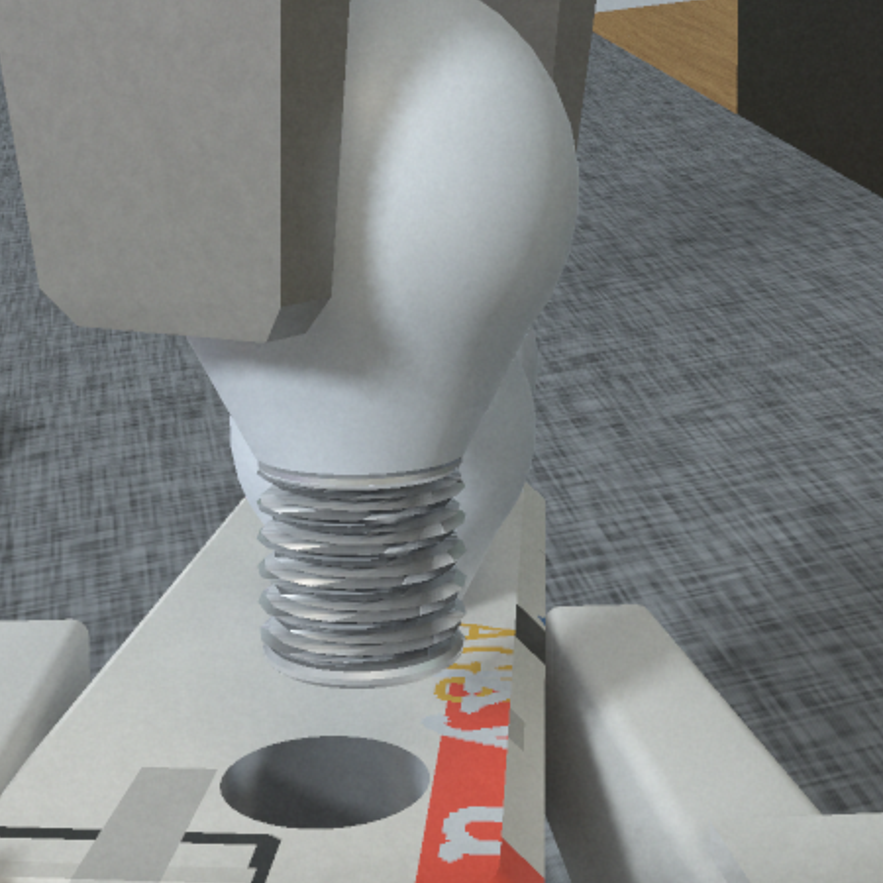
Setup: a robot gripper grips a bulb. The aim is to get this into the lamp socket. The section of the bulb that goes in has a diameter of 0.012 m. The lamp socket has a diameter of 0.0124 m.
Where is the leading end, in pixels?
(363, 652)

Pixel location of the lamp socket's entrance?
(325, 779)

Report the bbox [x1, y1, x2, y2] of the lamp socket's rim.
[220, 735, 429, 829]

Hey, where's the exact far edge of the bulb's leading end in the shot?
(361, 619)

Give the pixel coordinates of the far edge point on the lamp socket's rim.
(325, 736)

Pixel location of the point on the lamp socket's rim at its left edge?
(220, 783)

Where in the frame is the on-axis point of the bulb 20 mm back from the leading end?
(357, 309)

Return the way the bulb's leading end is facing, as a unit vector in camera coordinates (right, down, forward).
[0.01, 0.99, 0.15]

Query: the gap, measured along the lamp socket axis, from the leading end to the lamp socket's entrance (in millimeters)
8.2

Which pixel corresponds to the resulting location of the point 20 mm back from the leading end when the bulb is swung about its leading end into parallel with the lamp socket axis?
(357, 309)

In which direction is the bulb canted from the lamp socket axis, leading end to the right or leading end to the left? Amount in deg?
0°

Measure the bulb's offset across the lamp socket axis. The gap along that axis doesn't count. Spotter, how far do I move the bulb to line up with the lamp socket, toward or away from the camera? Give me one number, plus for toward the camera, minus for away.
-1.3 mm

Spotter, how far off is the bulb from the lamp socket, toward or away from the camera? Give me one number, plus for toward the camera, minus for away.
+1.3 mm

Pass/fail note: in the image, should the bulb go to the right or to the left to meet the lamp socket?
To the left

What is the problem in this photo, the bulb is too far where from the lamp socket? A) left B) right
B
